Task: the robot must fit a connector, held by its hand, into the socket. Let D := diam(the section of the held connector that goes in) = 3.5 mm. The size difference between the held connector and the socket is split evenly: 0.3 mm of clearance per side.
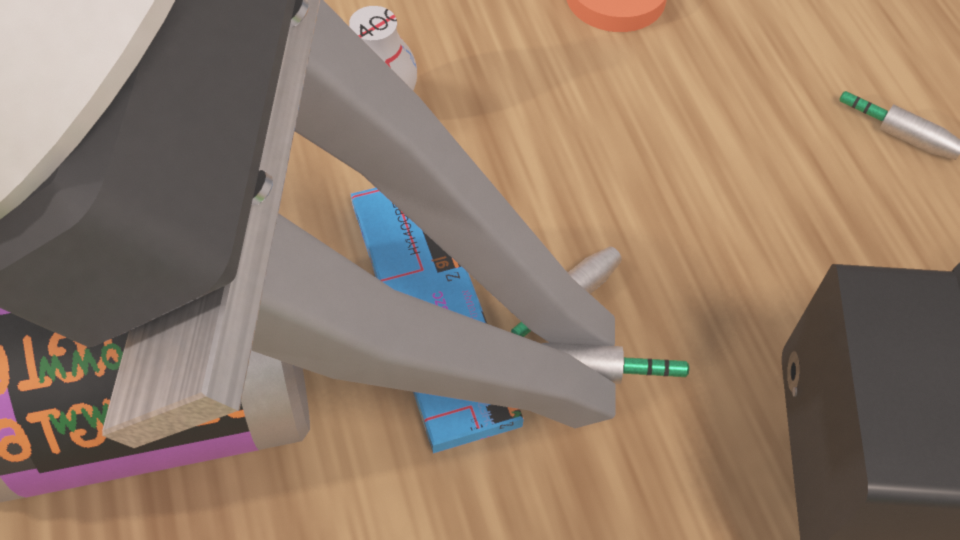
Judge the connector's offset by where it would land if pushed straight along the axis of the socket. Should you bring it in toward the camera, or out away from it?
Out away from it

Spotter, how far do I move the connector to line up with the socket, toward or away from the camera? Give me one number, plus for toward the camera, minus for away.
-6.4 mm

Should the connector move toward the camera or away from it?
away

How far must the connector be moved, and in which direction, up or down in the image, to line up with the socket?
1.0 mm up

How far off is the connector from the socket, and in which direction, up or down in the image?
1.0 mm down
